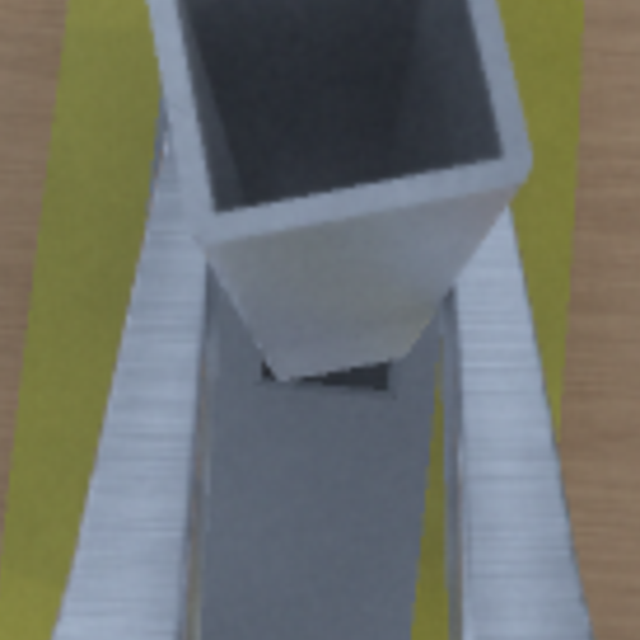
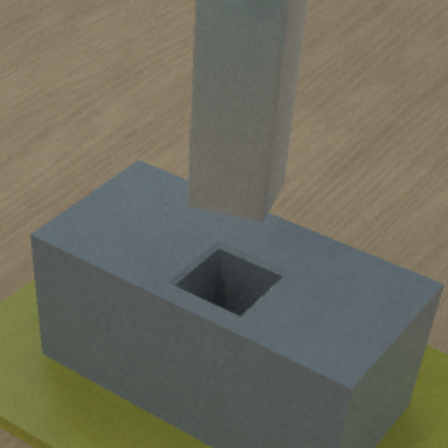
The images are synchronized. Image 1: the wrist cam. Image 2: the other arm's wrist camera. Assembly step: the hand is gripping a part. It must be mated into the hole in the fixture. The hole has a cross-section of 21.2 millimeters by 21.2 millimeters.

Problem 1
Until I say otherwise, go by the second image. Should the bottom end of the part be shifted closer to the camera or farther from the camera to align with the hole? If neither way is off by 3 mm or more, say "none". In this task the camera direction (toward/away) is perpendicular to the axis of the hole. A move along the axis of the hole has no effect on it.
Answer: none

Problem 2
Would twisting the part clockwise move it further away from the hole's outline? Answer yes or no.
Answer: No

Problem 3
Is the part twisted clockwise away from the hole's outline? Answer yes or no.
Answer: No

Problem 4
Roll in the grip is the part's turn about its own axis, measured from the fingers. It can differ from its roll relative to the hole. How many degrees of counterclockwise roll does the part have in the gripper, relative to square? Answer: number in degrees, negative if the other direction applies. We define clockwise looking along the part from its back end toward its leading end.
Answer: 11

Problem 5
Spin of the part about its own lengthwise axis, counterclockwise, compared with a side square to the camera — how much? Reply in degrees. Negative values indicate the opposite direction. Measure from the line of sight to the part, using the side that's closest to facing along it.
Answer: -15

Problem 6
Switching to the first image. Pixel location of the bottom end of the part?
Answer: (330, 302)

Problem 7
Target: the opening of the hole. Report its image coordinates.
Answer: (331, 319)

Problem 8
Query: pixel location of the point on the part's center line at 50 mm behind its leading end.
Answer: (330, 250)

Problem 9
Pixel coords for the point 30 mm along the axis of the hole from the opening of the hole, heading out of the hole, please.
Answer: (331, 298)

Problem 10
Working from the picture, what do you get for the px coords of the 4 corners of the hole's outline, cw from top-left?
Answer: (273, 250), (401, 261), (389, 390), (260, 378)

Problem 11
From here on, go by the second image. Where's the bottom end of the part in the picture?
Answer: (236, 192)

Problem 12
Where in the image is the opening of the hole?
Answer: (229, 277)

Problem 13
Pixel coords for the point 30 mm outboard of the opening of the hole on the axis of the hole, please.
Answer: (237, 180)

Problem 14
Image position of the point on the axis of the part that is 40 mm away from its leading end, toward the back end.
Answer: (249, 35)

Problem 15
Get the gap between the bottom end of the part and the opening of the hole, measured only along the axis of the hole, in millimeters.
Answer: 26.2 mm

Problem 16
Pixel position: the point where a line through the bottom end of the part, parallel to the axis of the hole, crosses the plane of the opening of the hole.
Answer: (229, 276)

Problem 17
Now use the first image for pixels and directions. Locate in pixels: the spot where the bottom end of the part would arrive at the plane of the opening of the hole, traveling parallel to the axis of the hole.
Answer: (329, 320)
